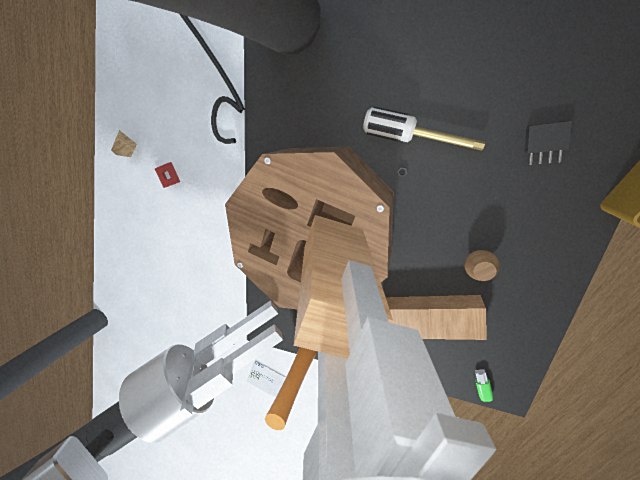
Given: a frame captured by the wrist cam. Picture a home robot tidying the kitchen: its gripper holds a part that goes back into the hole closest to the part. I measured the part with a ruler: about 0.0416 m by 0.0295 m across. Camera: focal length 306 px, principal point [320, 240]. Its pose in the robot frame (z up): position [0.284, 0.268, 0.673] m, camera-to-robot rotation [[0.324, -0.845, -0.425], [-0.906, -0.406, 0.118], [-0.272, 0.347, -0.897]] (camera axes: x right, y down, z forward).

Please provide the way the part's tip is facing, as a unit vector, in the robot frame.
[-0.04, 0.27, -0.96]
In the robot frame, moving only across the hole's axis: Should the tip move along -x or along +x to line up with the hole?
-x
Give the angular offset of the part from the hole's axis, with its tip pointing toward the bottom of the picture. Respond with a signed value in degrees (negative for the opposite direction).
-3
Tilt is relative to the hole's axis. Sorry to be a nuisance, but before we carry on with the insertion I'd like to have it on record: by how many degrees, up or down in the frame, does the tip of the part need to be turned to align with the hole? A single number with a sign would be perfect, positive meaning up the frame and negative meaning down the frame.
-3°
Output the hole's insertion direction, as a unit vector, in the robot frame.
[0.00, 0.00, -1.00]
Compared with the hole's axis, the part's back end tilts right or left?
Right
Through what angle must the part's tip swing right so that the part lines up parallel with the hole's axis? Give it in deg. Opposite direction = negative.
16
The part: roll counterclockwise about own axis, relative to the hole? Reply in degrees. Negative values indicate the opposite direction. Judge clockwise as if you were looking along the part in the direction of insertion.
2
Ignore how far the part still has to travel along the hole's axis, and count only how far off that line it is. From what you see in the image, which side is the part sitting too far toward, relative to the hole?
The right
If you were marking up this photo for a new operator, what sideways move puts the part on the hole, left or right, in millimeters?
Left, 14.5 mm
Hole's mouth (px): [330, 220]
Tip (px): [333, 237]
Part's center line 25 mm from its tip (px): [334, 251]
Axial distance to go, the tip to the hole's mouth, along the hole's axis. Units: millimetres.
Hard to tell at this size: roughly 21 to 53 mm. A closer look would help.
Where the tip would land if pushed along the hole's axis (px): [344, 221]
